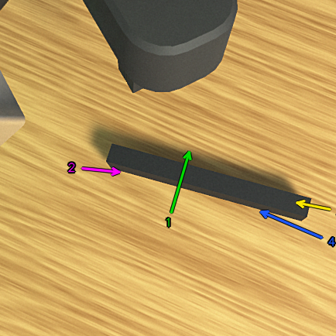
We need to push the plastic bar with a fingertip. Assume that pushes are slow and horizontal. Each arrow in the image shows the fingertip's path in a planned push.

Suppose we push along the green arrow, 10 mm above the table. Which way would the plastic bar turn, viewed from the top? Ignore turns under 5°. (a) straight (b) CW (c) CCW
b
